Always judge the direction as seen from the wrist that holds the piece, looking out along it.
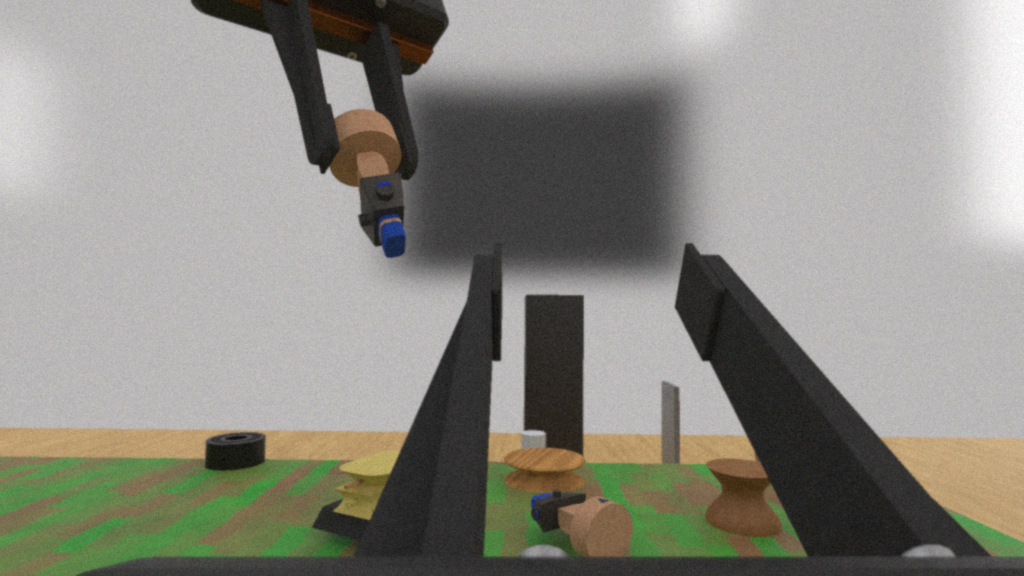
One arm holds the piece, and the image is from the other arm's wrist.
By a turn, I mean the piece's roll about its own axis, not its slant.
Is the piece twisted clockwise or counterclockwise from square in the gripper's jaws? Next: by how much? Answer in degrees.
Clockwise, 24°
